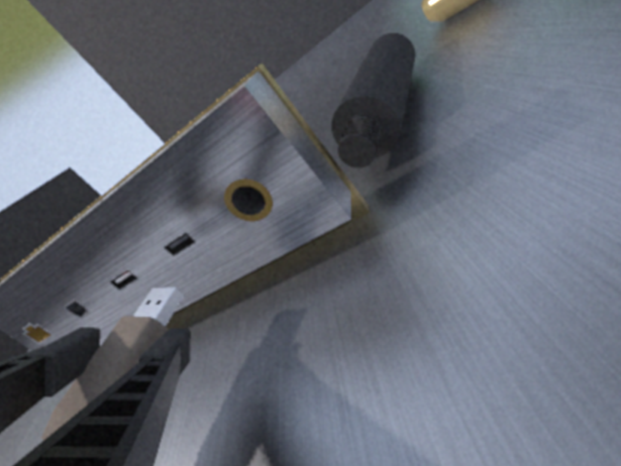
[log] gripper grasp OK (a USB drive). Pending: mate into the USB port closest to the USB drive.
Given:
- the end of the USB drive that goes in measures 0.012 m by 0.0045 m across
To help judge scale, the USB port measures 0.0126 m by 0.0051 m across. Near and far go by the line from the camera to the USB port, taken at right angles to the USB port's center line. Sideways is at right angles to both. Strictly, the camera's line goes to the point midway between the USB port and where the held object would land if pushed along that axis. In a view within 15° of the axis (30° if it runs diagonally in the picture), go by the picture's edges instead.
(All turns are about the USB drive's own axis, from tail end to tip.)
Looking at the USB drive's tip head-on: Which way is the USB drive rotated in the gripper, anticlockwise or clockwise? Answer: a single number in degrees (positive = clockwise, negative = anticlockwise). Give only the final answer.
30
